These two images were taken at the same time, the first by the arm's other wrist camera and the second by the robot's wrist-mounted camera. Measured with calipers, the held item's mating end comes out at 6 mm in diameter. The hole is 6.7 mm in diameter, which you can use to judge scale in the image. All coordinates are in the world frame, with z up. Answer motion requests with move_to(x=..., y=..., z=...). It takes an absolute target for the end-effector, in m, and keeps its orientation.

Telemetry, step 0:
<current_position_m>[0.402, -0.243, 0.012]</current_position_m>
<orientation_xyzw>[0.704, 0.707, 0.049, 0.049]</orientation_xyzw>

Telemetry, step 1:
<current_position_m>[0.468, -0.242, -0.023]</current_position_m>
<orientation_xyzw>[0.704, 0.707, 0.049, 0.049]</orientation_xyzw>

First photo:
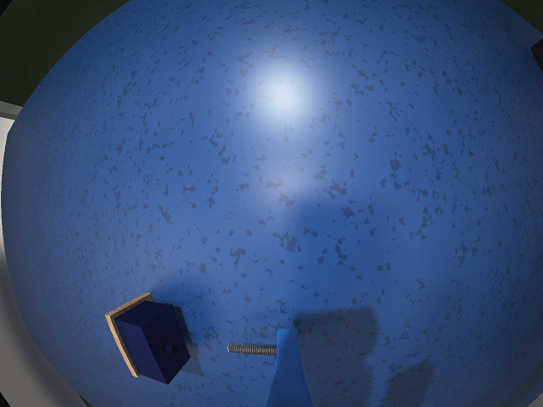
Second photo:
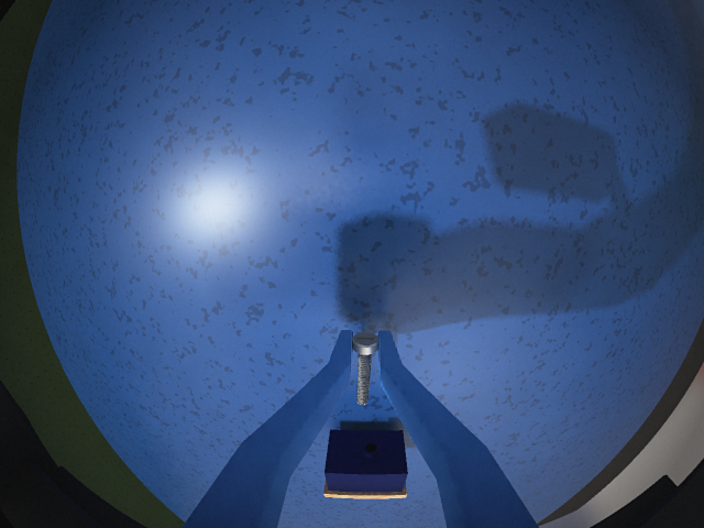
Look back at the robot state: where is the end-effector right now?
[0.468, -0.242, -0.023]
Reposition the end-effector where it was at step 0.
move_to(x=0.402, y=-0.243, z=0.012)
